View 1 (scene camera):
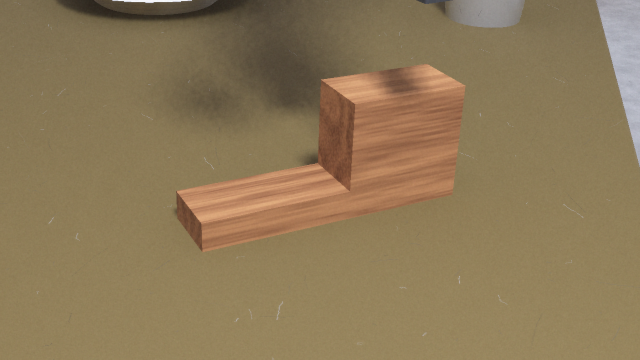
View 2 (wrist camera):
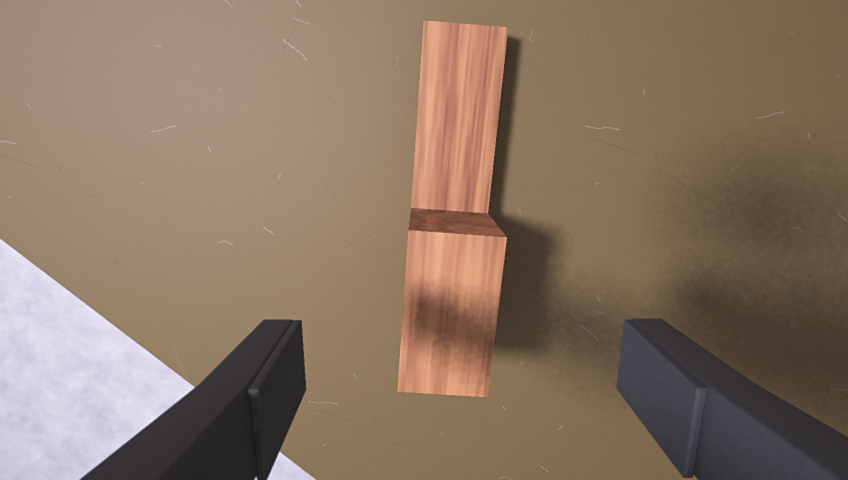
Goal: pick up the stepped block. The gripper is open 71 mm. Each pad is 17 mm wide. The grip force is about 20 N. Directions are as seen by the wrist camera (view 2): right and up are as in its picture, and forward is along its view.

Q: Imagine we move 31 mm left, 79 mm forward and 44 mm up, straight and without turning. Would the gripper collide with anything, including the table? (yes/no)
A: yes

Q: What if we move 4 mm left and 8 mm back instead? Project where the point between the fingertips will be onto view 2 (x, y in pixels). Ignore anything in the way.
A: [446, 364]

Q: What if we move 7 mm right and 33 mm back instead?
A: [527, 408]

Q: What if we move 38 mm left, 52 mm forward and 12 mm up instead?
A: [336, 280]
